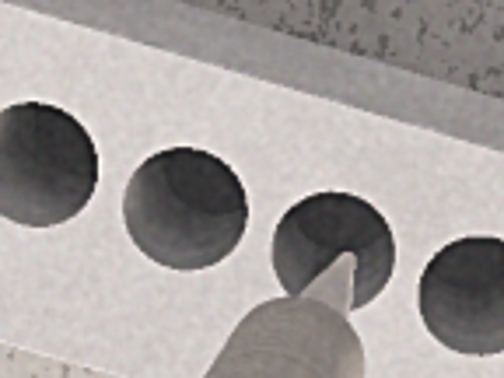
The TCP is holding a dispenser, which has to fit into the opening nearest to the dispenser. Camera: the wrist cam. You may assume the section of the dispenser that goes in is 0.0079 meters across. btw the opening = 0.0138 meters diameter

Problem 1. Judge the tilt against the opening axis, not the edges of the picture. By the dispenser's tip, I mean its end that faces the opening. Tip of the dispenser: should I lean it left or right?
Left.
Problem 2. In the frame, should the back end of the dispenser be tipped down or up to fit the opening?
up
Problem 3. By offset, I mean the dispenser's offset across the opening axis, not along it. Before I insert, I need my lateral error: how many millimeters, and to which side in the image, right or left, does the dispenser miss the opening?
2 mm, right
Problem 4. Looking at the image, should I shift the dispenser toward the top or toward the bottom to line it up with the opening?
Shift it toward the bottom of the image.
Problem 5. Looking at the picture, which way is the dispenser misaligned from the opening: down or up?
Up
